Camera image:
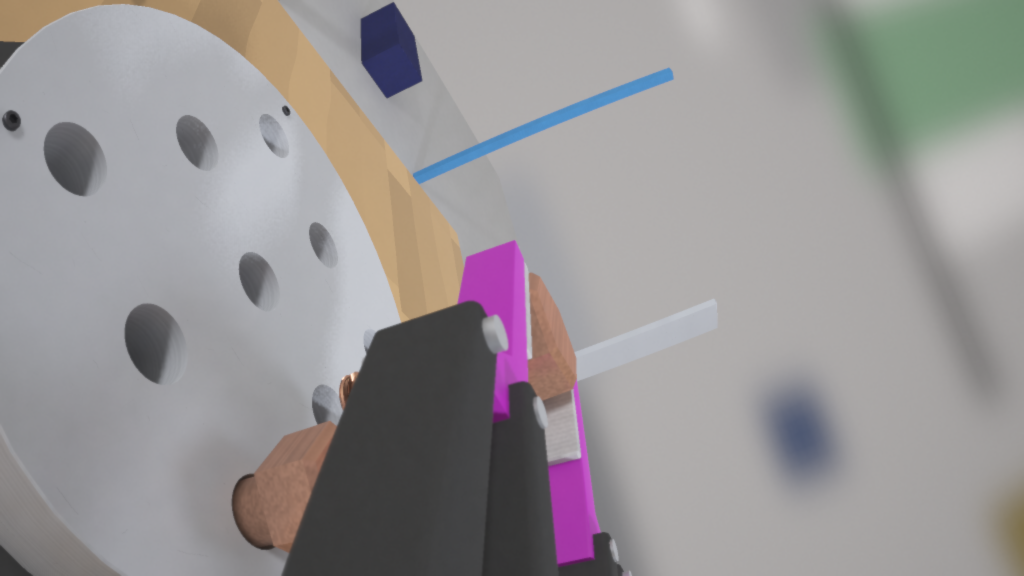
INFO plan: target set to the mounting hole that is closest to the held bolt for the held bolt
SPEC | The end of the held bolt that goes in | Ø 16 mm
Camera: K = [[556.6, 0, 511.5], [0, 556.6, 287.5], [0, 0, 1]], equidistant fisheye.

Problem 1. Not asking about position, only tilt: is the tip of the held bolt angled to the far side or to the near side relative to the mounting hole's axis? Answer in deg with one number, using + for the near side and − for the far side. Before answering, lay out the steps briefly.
Tip at (356, 404)
50 mm back along its center line: (537, 334)
If it were straight, that would be at (540, 338)
The difference has a component of 0.7 px to the near side
At about 0.71 px/mm, that's 0.7 / 0.71 = 1.0 mm
Its back end leans asin(1.0 / 50) = 1° that way, so its tip points to the far side
=> -1

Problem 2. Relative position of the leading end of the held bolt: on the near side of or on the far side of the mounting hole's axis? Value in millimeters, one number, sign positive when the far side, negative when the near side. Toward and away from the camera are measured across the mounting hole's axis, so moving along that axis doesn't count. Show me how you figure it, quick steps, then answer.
Tip at (356, 404), mounting hole at (330, 413)
Gap along the axis ≈ 16.0 mm
Pushed straight in, it lands at (307, 420)
Its miss has a component of 23.9 px to the near side
Scale that way ≈ 1.95 px/mm
Offset = 23.9 / 1.95 = 12.3 mm
=> -12.3

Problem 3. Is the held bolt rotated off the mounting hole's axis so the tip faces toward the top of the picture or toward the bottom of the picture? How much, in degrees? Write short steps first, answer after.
Tip at (356, 404)
50 mm back along its center line: (537, 334)
If it were straight, that would be at (540, 338)
The difference has a component of 3.9 px toward the top of the picture
At about 4.4 px/mm, that's 3.9 / 4.4 = 0.9 mm
Its back end leans asin(0.9 / 50) = 1° that way, so its tip points toward the bottom of the picture
=> Down, 1°
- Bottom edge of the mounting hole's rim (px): (341, 442)
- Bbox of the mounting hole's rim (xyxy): [311, 384, 348, 442]
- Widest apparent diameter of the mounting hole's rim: 61 px
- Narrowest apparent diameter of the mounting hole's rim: 32 px
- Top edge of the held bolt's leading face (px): (346, 377)
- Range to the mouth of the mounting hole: 16.2 cm
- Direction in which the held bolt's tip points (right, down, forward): [-0.91, 0.38, 0.19]
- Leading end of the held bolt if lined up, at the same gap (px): (376, 397)
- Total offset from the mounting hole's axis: 12.3 mm
